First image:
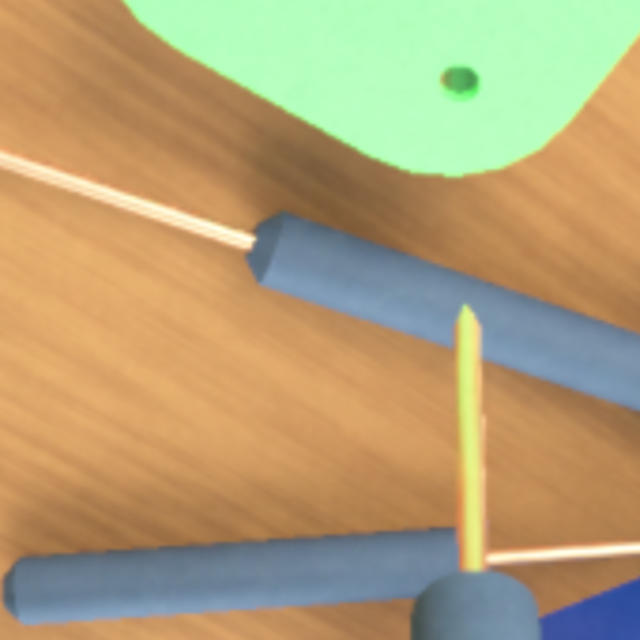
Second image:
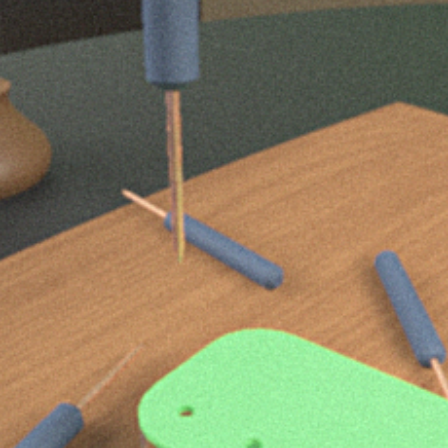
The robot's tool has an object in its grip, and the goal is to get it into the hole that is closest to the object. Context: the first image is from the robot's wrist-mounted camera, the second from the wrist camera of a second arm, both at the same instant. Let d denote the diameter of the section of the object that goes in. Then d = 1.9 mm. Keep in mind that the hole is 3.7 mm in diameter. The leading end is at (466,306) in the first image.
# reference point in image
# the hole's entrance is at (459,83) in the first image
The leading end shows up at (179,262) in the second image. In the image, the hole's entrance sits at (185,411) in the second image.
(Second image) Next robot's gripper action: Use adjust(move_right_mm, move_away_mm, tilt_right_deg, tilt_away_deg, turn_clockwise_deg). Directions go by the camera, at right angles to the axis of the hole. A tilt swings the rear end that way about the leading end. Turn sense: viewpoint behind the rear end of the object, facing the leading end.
adjust(0.2, 0.0, 0, 0, 0)
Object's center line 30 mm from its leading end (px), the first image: (473,580)
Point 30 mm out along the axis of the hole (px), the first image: (465,279)
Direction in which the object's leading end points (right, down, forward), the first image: [-0.04, -0.63, 0.78]
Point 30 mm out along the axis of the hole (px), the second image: (180,278)
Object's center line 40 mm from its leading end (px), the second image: (170,34)
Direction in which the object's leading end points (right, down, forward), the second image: [0.00, 0.78, 0.62]
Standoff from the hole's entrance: 33.2 mm
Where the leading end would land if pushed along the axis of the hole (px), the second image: (184,411)
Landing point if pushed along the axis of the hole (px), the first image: (459,85)
